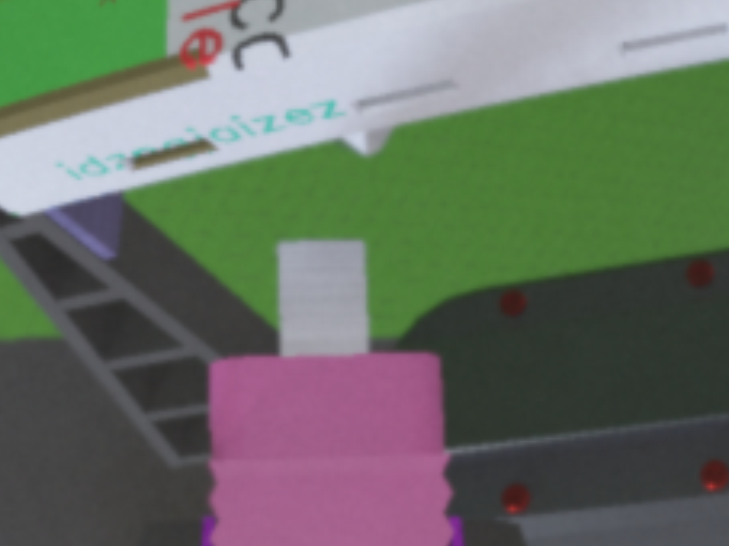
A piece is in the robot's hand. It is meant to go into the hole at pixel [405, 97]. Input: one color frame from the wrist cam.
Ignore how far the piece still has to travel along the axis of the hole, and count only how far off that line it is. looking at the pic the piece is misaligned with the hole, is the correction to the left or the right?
to the right
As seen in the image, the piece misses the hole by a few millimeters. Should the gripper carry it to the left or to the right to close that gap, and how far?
To the right, 9 mm
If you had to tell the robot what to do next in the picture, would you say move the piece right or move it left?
I'd say move it right.
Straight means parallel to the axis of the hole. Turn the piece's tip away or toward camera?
away
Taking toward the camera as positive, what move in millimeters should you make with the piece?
21 mm
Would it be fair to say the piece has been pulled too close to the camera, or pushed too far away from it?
pushed
